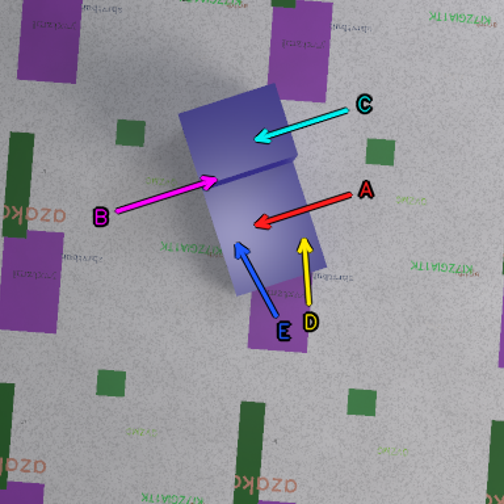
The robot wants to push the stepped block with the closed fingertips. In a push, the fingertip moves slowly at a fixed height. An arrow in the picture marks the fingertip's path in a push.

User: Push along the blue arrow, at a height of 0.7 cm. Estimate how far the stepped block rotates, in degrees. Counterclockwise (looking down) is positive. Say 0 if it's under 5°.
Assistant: -12
